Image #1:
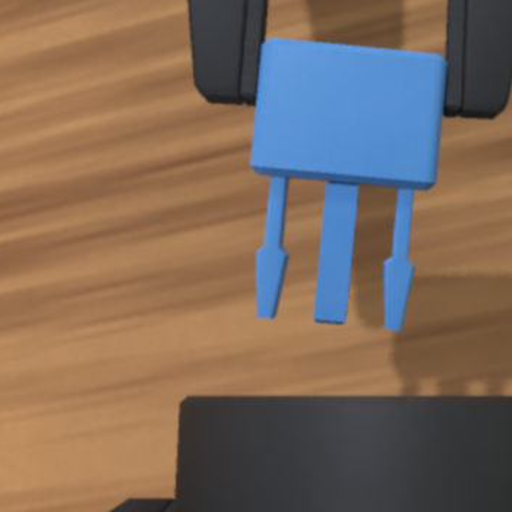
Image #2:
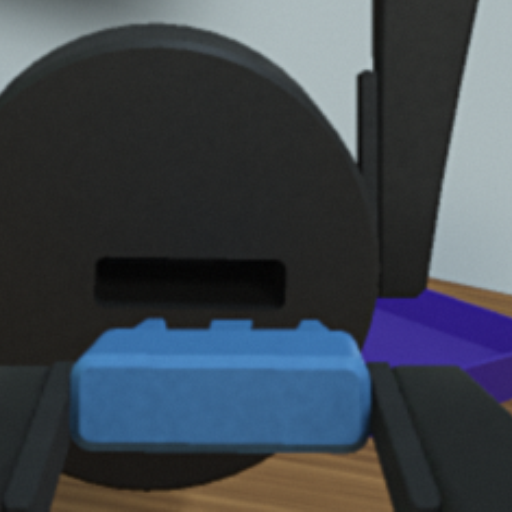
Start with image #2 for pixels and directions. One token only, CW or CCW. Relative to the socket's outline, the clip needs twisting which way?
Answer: CW

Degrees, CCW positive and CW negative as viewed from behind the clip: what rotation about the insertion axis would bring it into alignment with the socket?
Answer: -2°

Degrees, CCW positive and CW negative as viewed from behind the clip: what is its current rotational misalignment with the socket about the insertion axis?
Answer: 2°

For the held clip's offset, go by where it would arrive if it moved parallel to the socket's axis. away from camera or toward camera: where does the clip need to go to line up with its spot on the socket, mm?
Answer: toward camera, 4.7 mm

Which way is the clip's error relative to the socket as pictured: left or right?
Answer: Right

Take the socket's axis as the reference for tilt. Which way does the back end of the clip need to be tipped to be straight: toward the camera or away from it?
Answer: The back end needs to be tipped away from the camera.

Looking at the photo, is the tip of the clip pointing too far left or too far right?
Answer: It's pointing too far right.

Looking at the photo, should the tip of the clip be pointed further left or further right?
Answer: It should be pointed further left.

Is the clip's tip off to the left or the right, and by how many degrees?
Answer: The right, 3°
